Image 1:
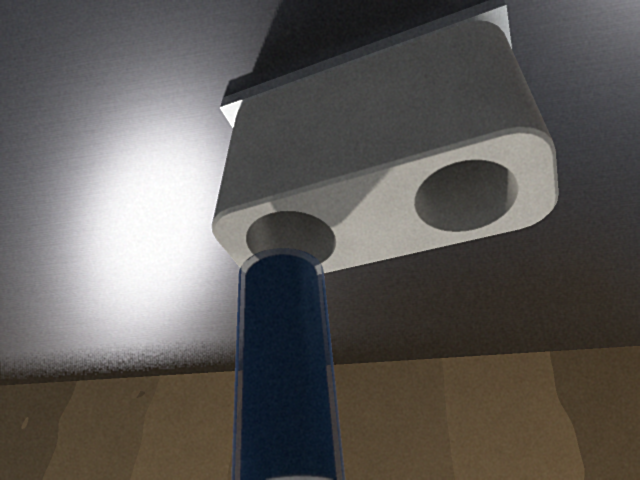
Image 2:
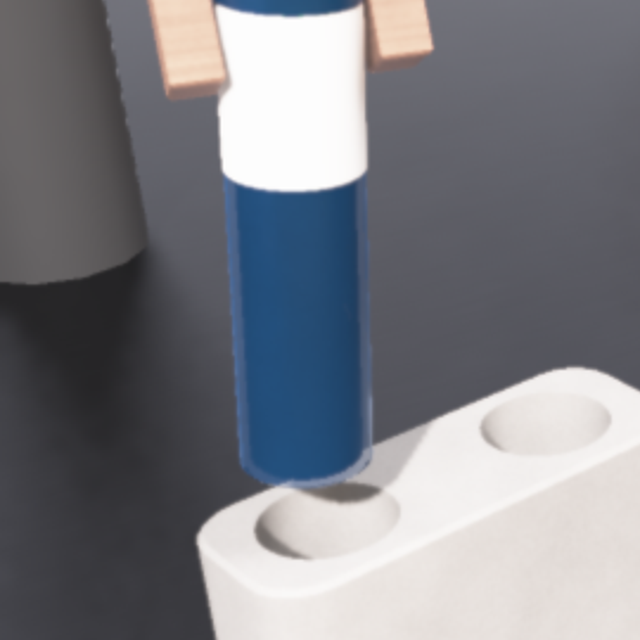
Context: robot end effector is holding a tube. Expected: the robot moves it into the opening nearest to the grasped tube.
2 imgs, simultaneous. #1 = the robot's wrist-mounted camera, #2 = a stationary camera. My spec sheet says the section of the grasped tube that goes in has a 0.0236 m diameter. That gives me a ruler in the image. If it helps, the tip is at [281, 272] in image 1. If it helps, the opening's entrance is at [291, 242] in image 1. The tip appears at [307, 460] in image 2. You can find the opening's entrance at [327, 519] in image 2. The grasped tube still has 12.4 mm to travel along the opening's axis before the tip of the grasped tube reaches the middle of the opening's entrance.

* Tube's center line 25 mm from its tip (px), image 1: [284, 353]
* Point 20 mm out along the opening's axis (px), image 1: [286, 298]
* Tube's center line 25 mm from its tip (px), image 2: [302, 336]
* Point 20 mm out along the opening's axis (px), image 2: [313, 426]
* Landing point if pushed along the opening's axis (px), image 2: [316, 518]
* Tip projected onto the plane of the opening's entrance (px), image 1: [284, 238]

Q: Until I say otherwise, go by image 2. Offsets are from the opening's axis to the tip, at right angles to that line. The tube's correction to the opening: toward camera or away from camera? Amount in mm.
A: Toward camera, 1.3 mm.

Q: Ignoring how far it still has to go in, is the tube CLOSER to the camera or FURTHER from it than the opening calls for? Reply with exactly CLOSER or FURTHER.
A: FURTHER

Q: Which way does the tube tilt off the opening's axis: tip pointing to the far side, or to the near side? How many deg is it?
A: 1° to the near side

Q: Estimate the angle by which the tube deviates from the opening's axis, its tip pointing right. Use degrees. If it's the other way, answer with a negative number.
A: -6
